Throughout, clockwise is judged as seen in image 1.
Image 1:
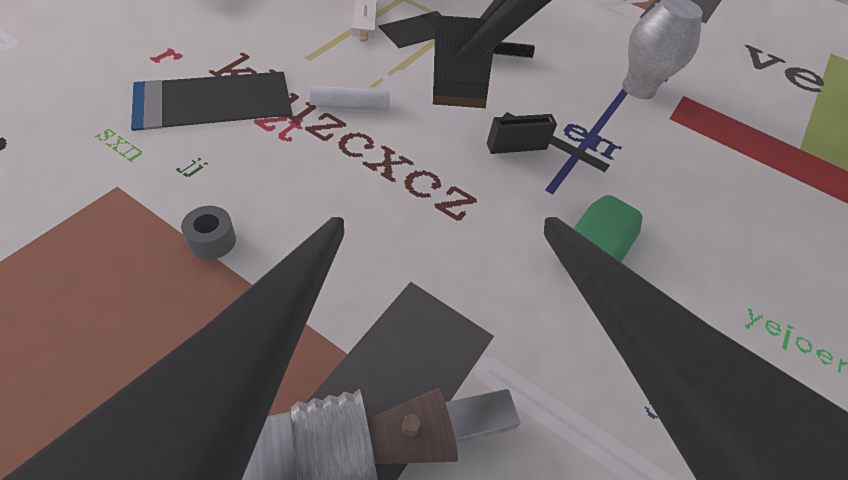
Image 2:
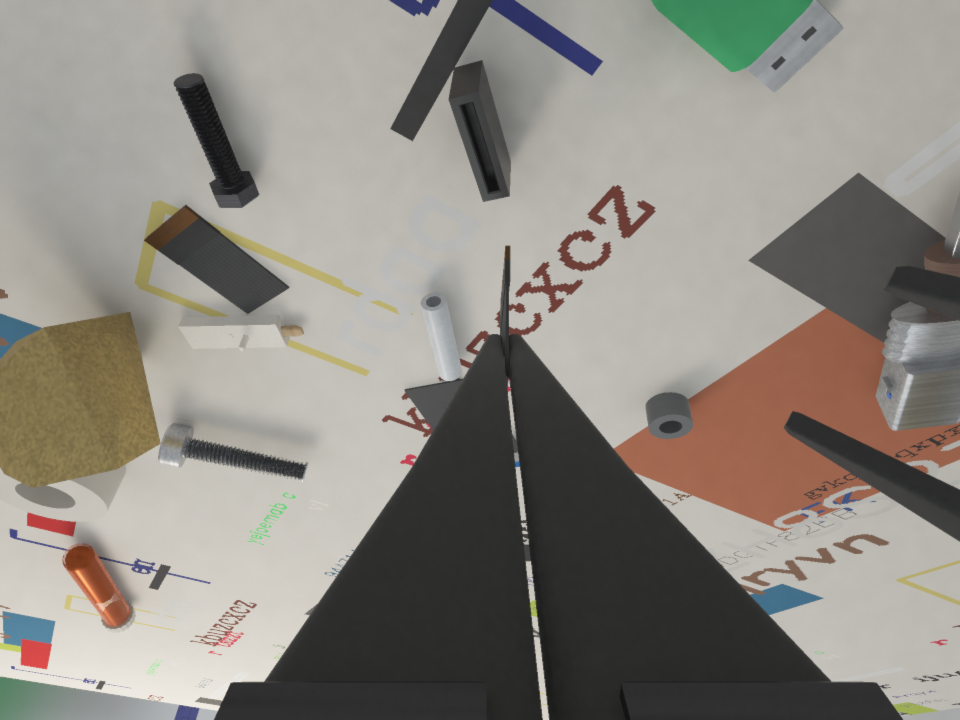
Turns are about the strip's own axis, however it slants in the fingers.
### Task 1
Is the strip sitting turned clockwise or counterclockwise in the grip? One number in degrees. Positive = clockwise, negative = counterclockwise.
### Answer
+2
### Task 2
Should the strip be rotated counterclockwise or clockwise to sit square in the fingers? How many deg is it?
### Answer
counterclockwise, 2 deg
